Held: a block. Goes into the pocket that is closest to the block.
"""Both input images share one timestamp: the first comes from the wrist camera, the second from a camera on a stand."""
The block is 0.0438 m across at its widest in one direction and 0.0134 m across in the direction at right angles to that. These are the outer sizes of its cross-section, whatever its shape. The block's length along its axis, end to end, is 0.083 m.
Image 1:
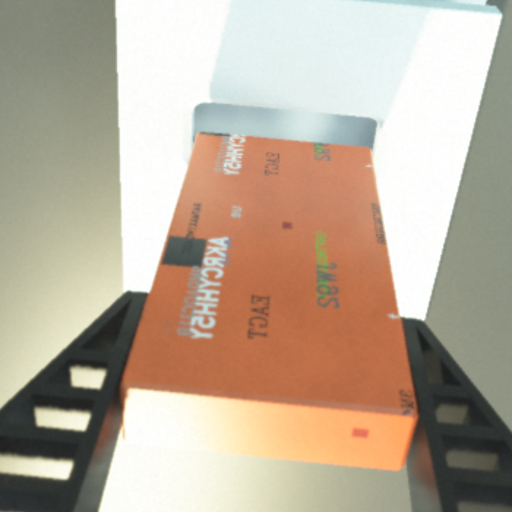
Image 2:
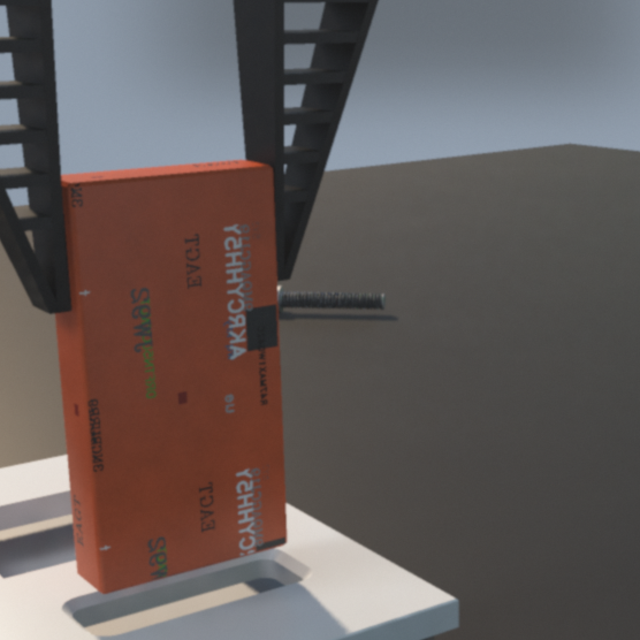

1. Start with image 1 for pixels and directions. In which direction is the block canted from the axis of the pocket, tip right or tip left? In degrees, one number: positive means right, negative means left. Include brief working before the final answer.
Tip at [282, 161]
50 mm back along its center line: [274, 288]
If it were straight, that would be at [274, 288]
The difference has a component of 0.0 px left
At about 5.23 px/mm, that's 0.0 / 5.23 = 0.0 mm
Its back end leans asin(0.0 / 50) = 0° that way
Answer: 0
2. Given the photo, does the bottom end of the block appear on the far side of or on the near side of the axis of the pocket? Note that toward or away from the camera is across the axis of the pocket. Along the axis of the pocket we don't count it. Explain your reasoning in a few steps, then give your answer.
Image 1: tip at [282, 161], pocket at [283, 144]
Image 2: tip at [185, 560], pocket at [190, 588]
Let g be the gap along the axis, d the offset away from image 1's camera, and s the offset to the right in image 1
s ≈ 0.0 mm
In image 1 it looks 4.3 mm out along the axis: 0.46 g + 0.89 d = 4.3
In image 2 it looks 6.2 mm out along the axis: 0.91 g + 0.36 d - 0.19 s = 6.2
Solving: g = 6.2 mm, d = 1.6 mm
Answer: far side
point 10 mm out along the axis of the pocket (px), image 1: [282, 163]
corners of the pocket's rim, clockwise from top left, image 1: [191, 103], [382, 121], [371, 183], [189, 165]
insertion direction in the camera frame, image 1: [0.06, -0.50, 0.87]
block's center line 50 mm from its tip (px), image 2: [171, 334]
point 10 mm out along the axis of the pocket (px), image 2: [188, 545]
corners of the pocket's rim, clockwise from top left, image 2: [66, 603], [268, 548], [309, 574], [101, 634]
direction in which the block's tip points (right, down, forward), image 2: [0.00, 0.96, 0.29]
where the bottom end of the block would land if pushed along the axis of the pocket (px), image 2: [186, 586]
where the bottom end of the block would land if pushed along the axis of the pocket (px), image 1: [282, 150]
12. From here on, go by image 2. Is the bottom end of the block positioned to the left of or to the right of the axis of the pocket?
left
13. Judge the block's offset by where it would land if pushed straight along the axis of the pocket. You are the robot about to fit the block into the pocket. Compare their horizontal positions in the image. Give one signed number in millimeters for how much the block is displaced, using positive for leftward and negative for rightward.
+0.7 mm
